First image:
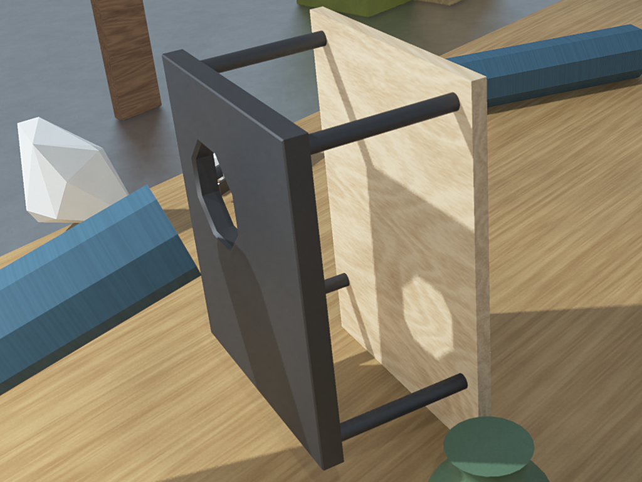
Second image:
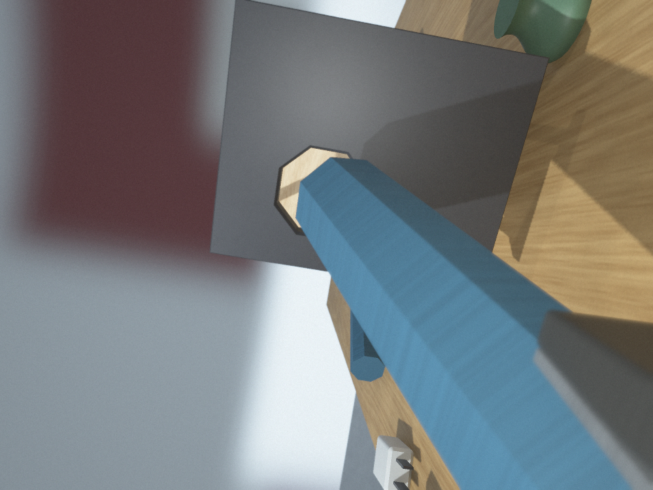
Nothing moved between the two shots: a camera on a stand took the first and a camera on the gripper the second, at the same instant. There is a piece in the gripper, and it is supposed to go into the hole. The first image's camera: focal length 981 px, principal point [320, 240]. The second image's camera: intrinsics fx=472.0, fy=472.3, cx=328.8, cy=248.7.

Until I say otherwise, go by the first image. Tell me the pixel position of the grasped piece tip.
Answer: [174, 230]
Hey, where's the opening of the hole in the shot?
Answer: [214, 195]
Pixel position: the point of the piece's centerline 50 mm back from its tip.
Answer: [19, 321]
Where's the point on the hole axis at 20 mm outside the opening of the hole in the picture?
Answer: [148, 215]
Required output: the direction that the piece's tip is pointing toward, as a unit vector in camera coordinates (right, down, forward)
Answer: [0.85, -0.51, 0.13]
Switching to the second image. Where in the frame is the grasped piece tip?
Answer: [341, 202]
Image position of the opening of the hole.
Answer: [321, 194]
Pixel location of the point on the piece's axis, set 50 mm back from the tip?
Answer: [409, 278]
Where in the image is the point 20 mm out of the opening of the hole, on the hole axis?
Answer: [320, 207]
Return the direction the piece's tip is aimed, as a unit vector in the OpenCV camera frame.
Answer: [-0.28, -0.42, 0.86]
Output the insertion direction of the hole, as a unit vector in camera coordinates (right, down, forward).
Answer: [0.00, -0.31, 0.95]
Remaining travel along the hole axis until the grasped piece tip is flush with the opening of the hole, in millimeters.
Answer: 14 mm
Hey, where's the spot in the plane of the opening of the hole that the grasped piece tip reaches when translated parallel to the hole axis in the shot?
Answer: [340, 193]
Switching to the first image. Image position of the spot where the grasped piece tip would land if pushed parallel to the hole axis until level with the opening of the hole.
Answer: [218, 216]
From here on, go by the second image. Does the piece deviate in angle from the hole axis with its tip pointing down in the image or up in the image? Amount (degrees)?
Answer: up, 8°
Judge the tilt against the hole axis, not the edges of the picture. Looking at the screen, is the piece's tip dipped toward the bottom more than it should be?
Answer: No
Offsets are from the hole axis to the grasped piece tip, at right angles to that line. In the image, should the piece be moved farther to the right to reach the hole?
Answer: No
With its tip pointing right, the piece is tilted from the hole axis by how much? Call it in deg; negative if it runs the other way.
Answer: -16
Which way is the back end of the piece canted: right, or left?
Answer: It's canted right.
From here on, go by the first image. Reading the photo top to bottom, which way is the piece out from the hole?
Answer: Toward the bottom
